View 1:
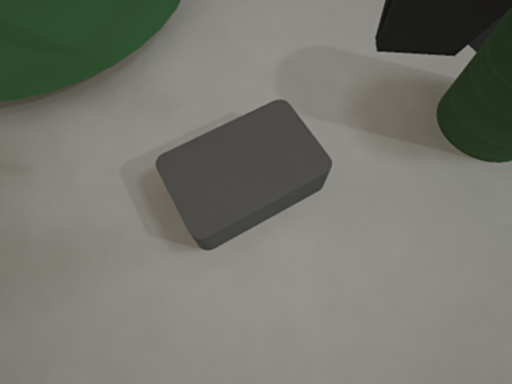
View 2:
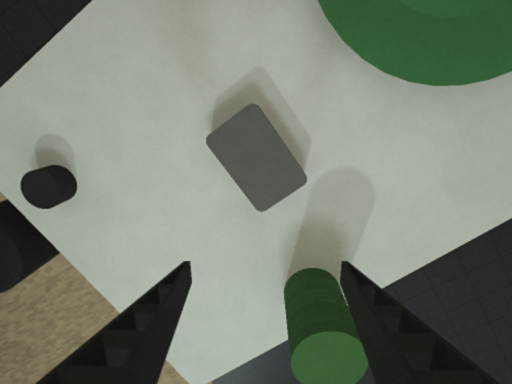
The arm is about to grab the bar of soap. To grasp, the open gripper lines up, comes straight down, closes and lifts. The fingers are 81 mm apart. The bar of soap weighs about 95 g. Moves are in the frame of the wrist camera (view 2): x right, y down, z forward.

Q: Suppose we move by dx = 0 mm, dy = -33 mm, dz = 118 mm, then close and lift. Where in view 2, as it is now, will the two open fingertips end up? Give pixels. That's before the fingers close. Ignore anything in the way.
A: (219, 203) and (304, 203)

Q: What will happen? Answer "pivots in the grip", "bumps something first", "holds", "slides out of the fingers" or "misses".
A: slides out of the fingers

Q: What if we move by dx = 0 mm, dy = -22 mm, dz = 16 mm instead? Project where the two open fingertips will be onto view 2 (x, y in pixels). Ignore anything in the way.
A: (197, 228) and (332, 228)

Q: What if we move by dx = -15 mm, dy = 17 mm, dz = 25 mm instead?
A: (176, 288) and (304, 289)

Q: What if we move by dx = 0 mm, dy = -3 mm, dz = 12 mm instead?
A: (195, 261) and (334, 262)

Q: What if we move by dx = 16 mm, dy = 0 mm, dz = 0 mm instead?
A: (219, 271) and (369, 272)
